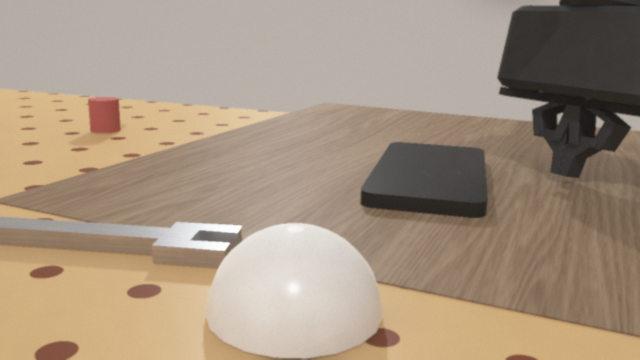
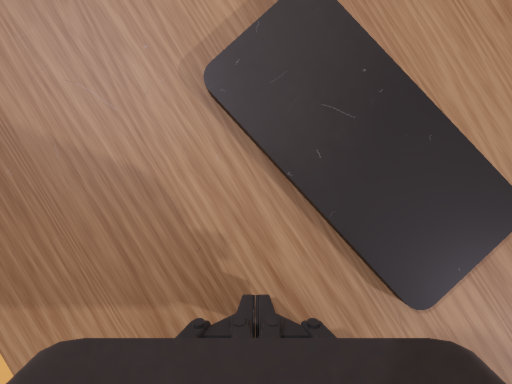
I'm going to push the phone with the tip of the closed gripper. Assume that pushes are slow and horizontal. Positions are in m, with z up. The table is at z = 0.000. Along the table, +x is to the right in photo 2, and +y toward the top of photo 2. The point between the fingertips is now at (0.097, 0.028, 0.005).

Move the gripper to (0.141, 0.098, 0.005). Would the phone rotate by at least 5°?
No.

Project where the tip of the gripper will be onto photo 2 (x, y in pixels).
(349, 158)

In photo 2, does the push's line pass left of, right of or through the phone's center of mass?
Through it
